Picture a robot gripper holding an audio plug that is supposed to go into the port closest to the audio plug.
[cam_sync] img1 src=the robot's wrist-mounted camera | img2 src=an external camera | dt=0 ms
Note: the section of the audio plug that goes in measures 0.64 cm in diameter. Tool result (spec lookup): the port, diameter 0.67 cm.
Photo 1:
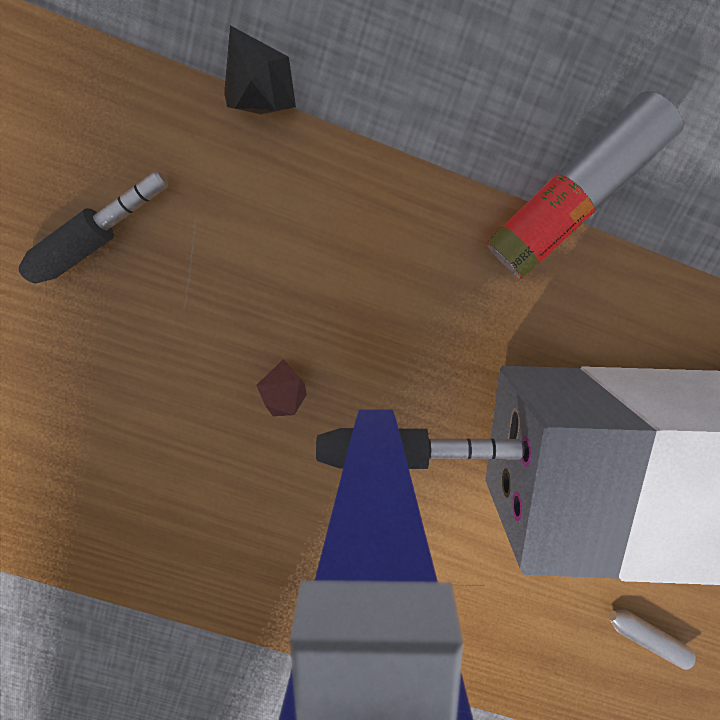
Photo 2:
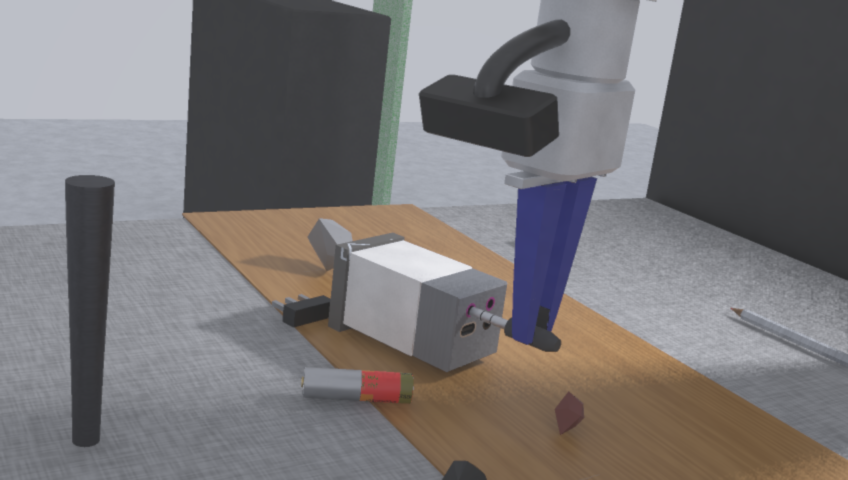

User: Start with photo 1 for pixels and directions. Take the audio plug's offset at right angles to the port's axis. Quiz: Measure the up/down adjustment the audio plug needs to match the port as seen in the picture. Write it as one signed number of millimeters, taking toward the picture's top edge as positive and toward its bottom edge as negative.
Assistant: -0.7 mm

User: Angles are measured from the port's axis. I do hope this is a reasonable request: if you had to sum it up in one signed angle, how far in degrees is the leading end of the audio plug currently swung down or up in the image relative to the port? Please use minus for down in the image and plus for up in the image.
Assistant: +2°

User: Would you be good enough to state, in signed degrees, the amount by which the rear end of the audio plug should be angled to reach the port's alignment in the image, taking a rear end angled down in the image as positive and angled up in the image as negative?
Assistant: -2°
